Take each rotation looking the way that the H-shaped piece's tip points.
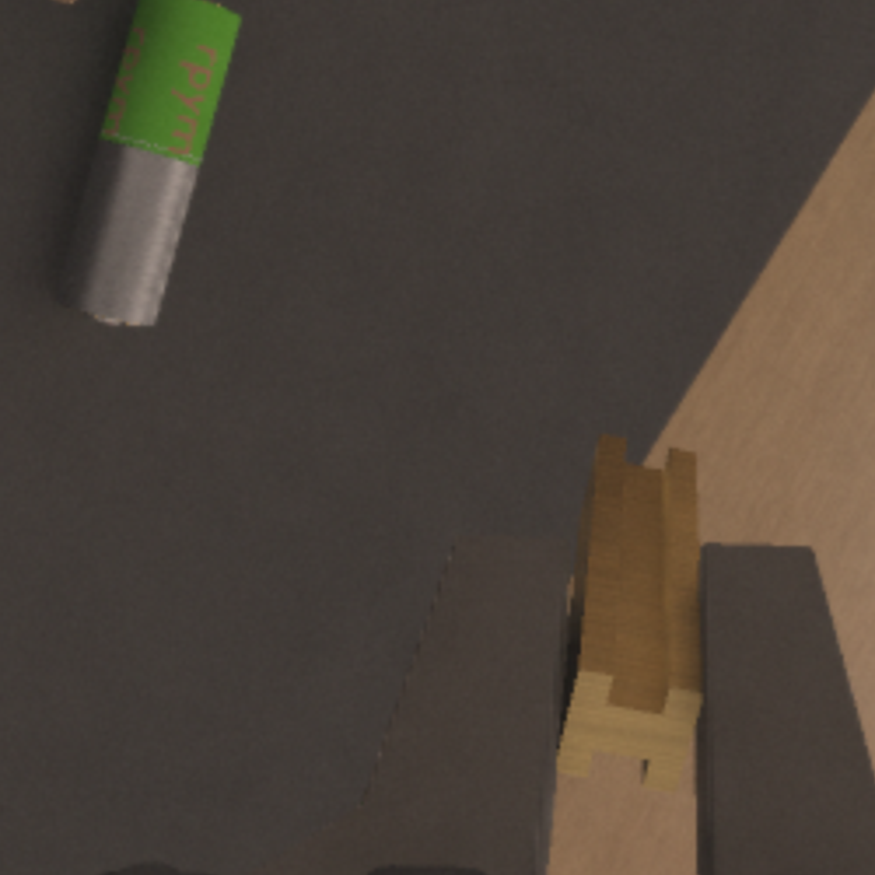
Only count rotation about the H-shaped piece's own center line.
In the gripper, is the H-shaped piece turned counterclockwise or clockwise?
clockwise
